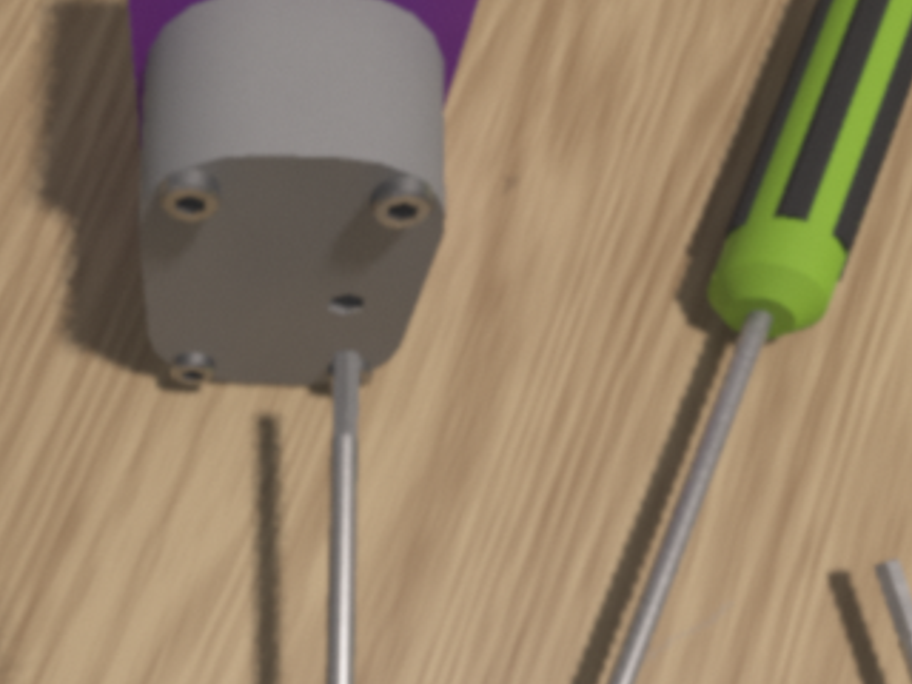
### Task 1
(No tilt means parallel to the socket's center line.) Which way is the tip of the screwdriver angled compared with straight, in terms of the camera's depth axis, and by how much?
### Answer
Toward the camera, 4°
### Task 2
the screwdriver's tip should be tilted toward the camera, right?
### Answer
no
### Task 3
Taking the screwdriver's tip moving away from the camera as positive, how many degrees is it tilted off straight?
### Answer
-4°
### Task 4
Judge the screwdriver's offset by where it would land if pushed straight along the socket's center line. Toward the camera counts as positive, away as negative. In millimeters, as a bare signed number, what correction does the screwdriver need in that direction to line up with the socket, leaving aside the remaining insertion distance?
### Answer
-2.2
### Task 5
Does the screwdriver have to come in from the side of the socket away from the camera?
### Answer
No
